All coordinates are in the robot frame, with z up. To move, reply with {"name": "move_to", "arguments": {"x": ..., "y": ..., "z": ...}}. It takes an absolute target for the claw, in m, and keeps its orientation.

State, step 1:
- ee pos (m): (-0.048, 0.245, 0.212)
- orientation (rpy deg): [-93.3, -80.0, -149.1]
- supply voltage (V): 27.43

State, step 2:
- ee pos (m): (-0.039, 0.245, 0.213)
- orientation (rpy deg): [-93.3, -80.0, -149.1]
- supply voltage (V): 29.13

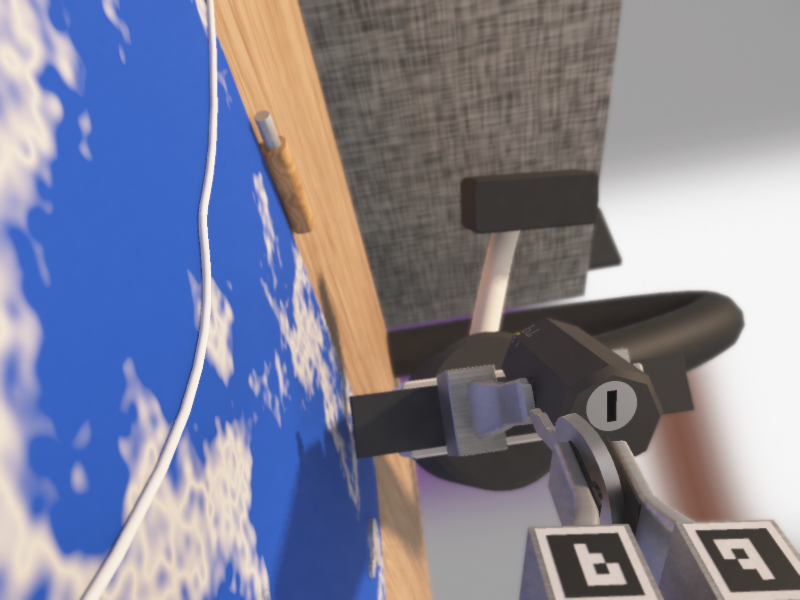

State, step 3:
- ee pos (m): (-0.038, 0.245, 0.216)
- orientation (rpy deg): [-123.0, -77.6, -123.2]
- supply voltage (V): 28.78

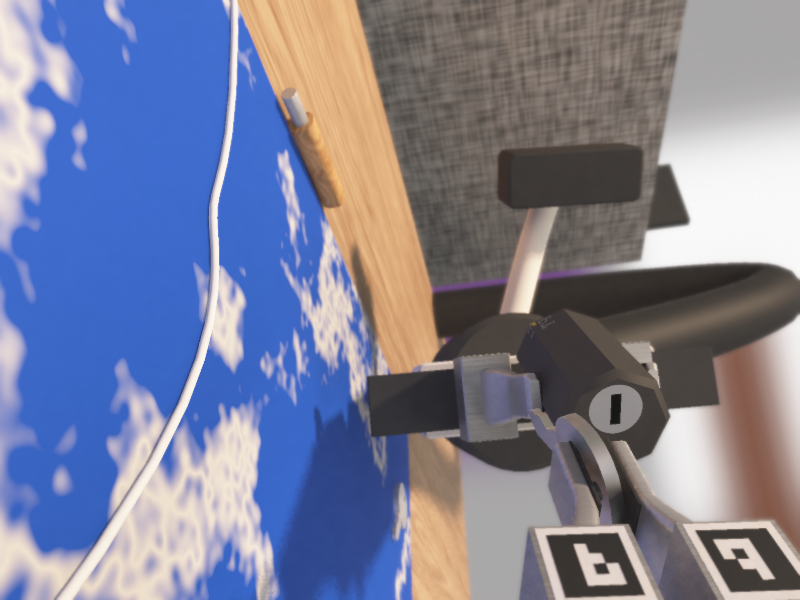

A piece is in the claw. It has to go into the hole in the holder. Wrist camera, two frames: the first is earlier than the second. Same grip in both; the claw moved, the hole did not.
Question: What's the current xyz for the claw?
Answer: (-0.038, 0.245, 0.216)
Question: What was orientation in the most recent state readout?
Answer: [-123.0, -77.6, -123.2]
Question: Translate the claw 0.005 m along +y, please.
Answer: {"name": "move_to", "arguments": {"x": -0.038, "y": 0.250, "z": 0.216}}
